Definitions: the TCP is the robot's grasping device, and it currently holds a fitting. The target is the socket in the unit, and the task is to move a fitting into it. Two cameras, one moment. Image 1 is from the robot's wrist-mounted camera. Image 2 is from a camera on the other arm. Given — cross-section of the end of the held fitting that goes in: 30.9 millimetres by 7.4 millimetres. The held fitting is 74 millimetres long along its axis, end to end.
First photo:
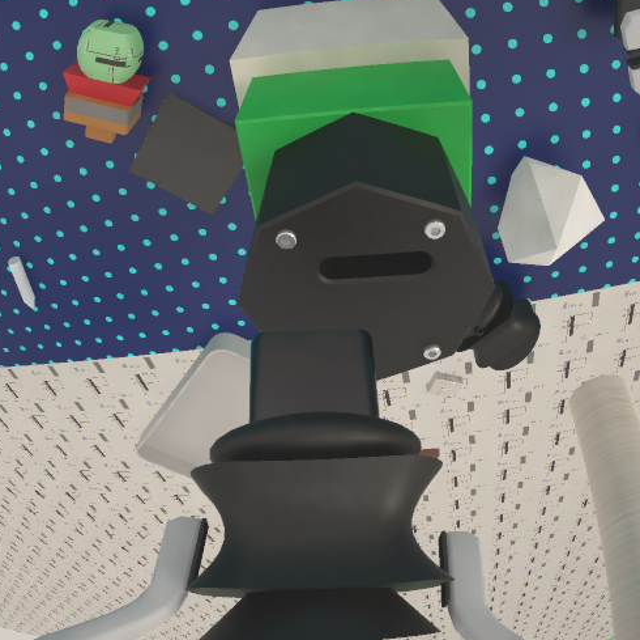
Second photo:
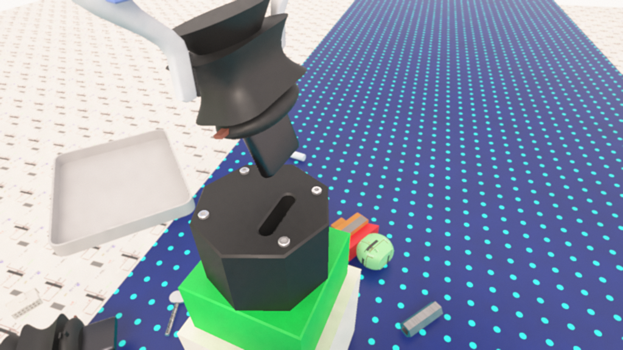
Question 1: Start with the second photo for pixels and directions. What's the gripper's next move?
Tilt the fitting's tail end 16° right and 6° to the near side, pivoting on its leading end. Roll it 7° counterclockwise, as seen from its tail end. Shift the fitting 0.005 m left and 0.017 m to the near side. Then guide it straight in.
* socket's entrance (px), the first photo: (375, 268)
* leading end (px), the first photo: (311, 337)
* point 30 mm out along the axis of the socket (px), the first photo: (379, 348)
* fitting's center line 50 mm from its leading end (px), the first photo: (318, 535)
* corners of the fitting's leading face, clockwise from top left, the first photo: (253, 332), (368, 328), (366, 341), (255, 345)
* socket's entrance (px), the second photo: (277, 213)
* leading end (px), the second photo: (281, 160)
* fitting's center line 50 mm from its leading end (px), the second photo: (241, 69)
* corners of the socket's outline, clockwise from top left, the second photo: (284, 192), (297, 196), (269, 236), (255, 231)
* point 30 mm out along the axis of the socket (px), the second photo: (272, 166)
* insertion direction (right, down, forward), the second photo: [0.02, 0.78, 0.62]
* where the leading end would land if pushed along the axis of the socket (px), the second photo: (284, 190)
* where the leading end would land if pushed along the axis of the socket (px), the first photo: (315, 285)

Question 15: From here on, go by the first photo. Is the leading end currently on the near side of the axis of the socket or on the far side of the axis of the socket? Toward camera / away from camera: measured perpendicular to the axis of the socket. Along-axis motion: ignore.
far side

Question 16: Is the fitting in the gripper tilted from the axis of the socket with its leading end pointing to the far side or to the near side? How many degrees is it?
near side, 16°

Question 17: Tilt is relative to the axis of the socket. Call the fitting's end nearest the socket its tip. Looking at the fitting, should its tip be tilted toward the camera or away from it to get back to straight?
away
